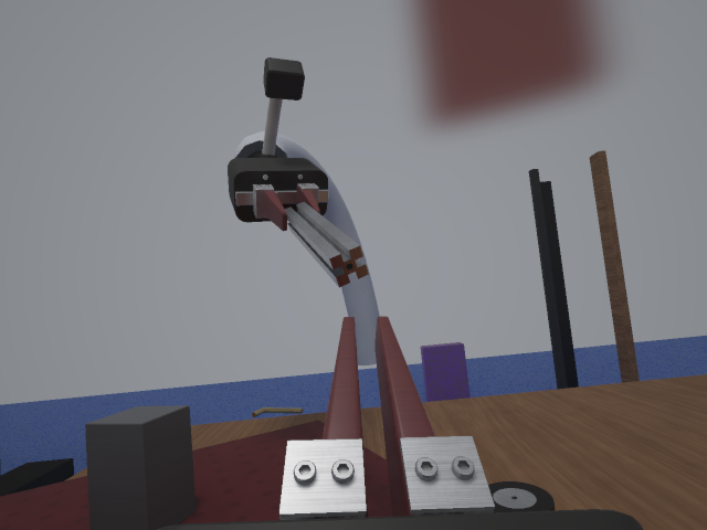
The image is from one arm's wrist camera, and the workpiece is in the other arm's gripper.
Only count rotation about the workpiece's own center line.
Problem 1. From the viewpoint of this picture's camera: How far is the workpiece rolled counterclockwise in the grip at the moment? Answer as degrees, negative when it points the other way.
19
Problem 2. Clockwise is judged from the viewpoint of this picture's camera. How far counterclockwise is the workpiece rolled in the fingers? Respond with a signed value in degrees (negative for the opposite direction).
19
